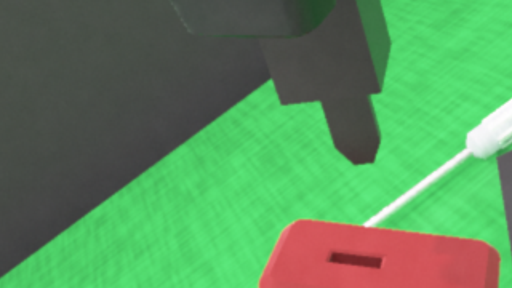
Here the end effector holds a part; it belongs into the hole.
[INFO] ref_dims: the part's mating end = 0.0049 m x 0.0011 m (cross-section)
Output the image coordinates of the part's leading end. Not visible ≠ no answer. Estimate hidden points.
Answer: [364, 162]
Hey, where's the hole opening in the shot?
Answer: [355, 258]
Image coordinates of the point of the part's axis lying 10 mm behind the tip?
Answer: [341, 84]
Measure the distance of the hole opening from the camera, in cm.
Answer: 10.0 cm
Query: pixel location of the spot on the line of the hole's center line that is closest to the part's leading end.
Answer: [354, 180]
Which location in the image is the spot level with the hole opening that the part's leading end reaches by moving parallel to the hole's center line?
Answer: [365, 239]
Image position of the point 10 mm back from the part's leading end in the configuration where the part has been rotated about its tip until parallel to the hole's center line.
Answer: [363, 78]
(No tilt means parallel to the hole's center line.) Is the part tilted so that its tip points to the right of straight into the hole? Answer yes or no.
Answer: yes
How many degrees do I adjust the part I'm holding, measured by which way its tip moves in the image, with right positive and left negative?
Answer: -13°
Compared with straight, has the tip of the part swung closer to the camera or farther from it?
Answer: farther
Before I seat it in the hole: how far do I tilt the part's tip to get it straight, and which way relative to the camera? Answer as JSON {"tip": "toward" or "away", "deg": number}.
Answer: {"tip": "toward", "deg": 4}
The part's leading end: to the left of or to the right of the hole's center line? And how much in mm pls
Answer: 1 mm right
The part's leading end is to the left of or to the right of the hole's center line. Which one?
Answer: right
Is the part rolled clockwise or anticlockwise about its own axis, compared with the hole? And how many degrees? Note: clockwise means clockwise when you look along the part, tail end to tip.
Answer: 3 deg anticlockwise
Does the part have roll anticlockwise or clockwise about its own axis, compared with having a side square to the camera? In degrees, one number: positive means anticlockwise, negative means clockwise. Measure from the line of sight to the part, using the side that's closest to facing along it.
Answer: -18
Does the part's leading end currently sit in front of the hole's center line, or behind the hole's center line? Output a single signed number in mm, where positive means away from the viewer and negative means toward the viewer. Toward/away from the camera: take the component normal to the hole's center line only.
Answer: 3
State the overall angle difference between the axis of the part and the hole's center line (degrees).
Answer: 14
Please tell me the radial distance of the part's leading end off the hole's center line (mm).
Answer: 3
